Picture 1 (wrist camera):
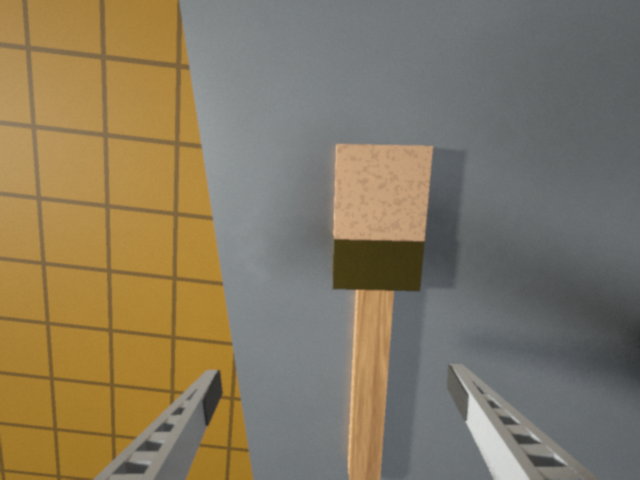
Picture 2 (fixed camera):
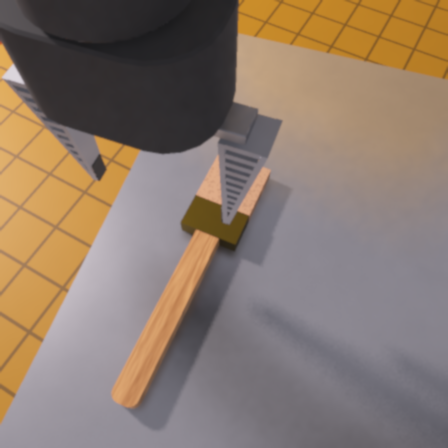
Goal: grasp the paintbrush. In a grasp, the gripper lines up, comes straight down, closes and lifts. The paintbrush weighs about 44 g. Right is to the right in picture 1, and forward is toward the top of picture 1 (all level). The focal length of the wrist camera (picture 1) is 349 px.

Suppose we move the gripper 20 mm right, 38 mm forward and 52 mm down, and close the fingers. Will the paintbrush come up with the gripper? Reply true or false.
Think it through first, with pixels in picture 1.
Open fingertips: (289, 243) and (458, 237)
Their height above the table: 17 mm
Way in: clear.
Between the pads: nothing. They close 4 mm short of it.
Answer: false
